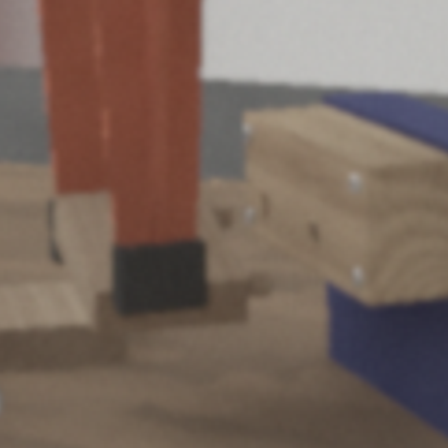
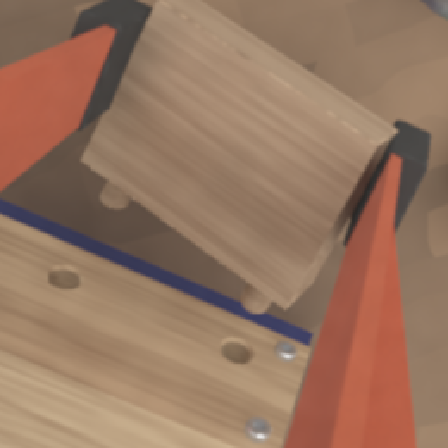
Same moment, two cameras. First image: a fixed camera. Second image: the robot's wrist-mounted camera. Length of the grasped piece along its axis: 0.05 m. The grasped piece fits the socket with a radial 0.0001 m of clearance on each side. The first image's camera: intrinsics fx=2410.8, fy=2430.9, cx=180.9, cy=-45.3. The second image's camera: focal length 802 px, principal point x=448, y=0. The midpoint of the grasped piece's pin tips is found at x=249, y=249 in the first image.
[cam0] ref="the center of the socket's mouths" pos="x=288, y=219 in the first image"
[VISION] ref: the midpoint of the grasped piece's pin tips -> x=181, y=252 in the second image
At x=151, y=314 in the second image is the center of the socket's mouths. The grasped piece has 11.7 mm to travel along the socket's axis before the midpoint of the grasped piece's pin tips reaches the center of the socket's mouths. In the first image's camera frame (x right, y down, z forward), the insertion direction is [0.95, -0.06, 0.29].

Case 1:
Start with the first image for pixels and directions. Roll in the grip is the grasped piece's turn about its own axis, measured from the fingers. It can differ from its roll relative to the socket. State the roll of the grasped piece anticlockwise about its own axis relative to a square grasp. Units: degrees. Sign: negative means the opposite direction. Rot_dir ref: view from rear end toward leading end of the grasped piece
-16
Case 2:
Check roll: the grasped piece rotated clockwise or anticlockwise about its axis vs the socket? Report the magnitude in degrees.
16° clockwise
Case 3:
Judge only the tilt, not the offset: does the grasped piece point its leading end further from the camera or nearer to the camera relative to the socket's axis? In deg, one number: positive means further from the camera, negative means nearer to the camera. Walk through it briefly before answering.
If it were straight, the grasped piece would be seen about 72° from end-on
It's seen about 75° from end-on
Its rear end leans 75 - 72 = 3° further from the camera, so its leading end points nearer to the camera
So: -3
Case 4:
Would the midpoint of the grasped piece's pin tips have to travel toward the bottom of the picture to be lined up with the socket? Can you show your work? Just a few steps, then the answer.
Leading end at x=249, y=249, socket at x=288, y=219
Gap along the axis ≈ 11.7 mm
Pushed straight in, it lands at x=289, y=245
Its miss has a component of 26.2 px toward the bottom of the picture
Scale that way ≈ 3.63 px/mm
Offset = 26.2 / 3.63 = 7.2 mm
So: No
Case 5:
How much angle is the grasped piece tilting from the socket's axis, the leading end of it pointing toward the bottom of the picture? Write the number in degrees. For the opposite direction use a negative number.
1
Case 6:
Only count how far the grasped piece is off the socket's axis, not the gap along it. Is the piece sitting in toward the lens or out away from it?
out
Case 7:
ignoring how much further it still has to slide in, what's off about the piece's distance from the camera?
it's too far
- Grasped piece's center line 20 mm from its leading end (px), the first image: x=179, y=254
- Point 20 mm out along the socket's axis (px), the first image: x=220, y=225
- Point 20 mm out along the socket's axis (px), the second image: x=184, y=238
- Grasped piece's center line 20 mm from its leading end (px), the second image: x=219, y=179
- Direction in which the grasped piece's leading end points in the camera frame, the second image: [-0.48, 0.86, 0.19]
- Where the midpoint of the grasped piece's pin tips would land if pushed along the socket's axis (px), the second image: x=162, y=294
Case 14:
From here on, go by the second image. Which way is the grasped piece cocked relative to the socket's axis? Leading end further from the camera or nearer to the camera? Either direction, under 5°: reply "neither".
neither
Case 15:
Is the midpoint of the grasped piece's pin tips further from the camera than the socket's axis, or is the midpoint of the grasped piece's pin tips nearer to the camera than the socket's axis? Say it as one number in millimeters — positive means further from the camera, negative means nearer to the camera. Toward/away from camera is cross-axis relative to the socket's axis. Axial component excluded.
7.3
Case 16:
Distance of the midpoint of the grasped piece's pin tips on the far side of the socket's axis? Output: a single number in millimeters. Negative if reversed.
7.3
